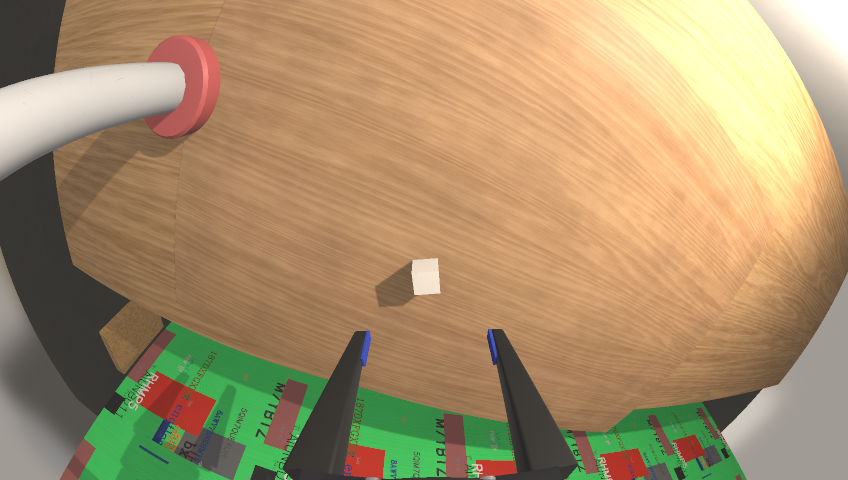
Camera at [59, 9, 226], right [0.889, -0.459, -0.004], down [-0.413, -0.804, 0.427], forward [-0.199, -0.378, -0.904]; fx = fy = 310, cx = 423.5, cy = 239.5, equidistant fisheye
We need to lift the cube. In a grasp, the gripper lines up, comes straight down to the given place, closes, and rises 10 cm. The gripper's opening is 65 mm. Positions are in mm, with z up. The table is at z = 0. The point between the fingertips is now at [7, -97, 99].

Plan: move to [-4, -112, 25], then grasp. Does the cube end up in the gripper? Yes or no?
No

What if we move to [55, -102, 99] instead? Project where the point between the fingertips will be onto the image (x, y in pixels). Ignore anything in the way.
[512, 309]

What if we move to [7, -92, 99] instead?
[424, 328]

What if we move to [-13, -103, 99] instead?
[403, 353]

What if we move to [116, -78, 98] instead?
[605, 223]

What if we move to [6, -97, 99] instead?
[427, 335]

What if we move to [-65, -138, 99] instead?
[362, 403]

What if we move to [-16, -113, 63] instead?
[409, 326]

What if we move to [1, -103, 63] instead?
[424, 306]
